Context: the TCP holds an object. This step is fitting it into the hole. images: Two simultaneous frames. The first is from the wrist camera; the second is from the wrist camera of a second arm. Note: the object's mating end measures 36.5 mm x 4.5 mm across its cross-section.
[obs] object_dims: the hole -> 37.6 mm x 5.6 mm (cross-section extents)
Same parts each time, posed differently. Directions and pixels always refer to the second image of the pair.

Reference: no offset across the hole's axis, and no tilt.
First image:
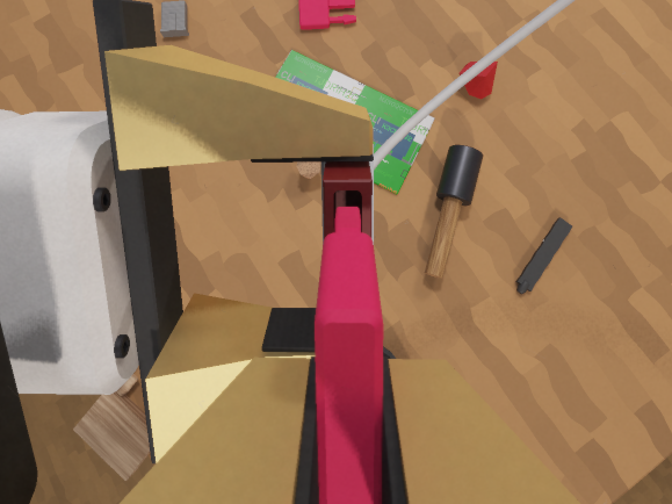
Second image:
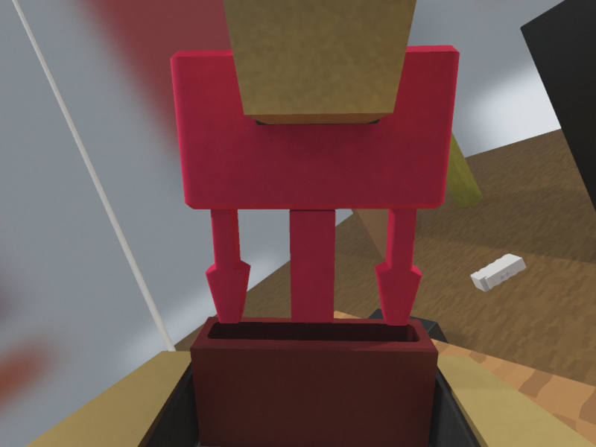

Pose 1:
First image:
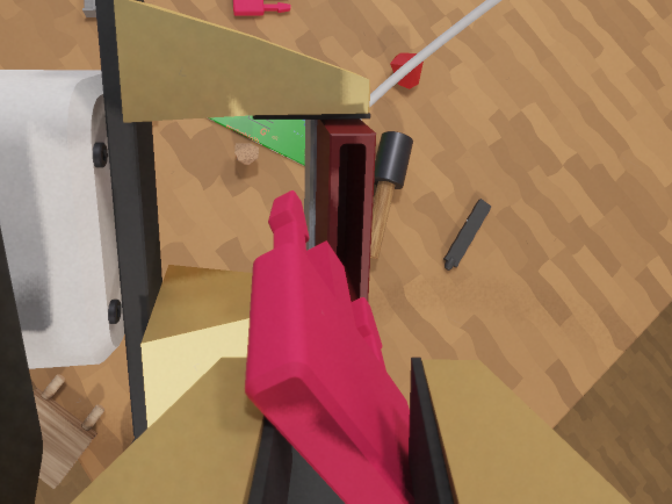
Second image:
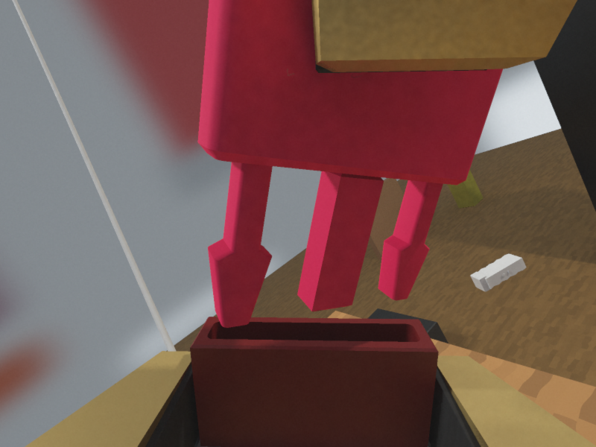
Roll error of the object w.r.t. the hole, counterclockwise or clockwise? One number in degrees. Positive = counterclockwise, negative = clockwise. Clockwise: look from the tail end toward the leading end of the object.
+31
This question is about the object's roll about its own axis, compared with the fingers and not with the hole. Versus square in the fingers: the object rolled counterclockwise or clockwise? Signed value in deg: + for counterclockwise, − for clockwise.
+27
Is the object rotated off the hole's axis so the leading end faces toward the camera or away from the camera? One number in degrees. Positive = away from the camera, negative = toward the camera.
+2
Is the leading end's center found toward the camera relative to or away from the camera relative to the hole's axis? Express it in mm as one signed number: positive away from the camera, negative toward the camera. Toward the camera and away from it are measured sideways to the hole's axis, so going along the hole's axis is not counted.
-7
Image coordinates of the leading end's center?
(324, 302)

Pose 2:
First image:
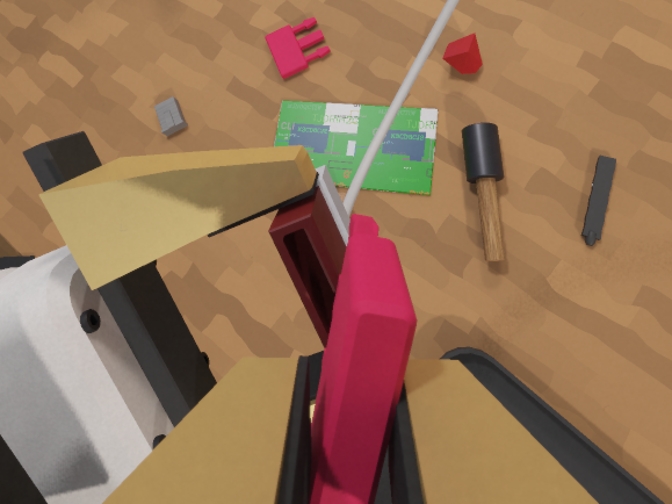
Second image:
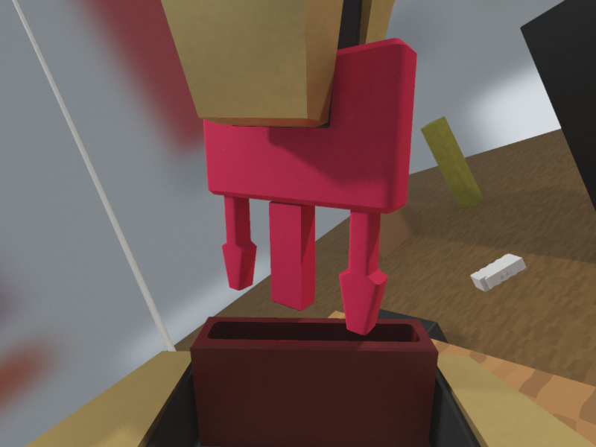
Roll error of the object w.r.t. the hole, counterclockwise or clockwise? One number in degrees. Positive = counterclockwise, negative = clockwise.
-34
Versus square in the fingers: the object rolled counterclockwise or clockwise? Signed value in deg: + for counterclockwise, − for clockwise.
-11
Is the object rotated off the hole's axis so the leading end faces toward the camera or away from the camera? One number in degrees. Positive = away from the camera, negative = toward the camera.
-2
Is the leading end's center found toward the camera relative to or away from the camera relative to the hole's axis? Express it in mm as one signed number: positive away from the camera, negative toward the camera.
+6
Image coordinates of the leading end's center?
(293, 303)

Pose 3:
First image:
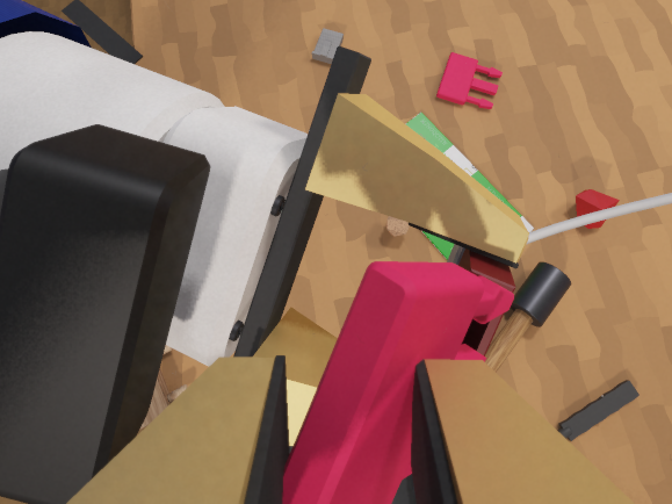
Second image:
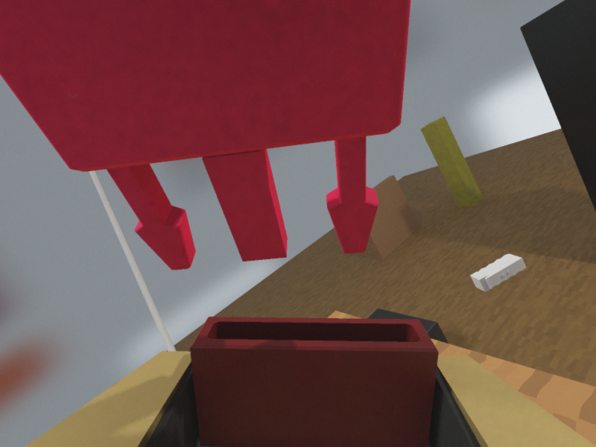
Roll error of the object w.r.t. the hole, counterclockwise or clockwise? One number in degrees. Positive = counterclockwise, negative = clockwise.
0
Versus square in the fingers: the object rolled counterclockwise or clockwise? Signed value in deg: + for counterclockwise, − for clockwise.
-28
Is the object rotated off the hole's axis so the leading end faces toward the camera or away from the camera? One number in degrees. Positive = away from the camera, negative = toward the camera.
+28
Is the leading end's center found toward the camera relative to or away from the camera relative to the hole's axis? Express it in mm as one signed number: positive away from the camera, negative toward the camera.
0
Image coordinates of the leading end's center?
(266, 251)

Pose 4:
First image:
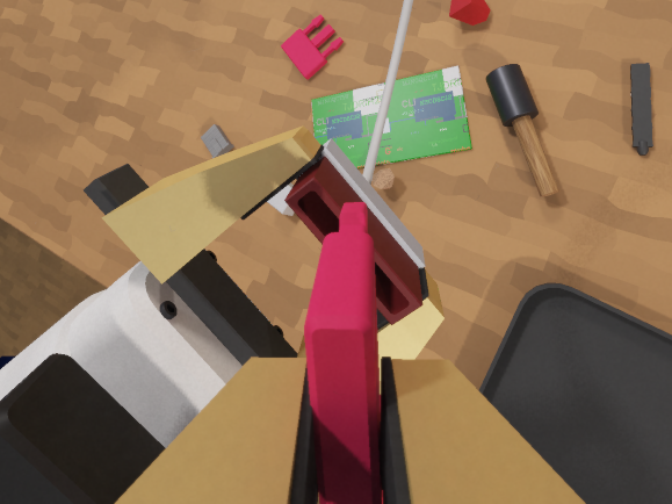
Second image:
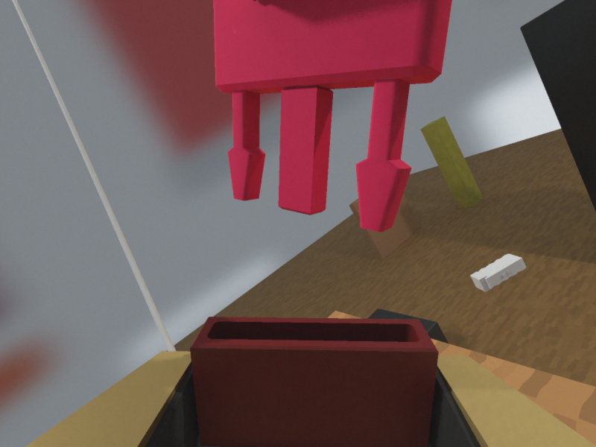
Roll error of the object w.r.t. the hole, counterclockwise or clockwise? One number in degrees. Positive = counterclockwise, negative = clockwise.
-37
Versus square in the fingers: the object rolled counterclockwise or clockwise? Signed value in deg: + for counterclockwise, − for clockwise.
+3
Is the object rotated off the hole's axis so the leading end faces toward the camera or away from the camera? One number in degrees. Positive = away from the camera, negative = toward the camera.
+1
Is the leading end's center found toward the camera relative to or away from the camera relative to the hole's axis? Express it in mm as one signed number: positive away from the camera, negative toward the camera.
+5
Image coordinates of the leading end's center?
(301, 210)
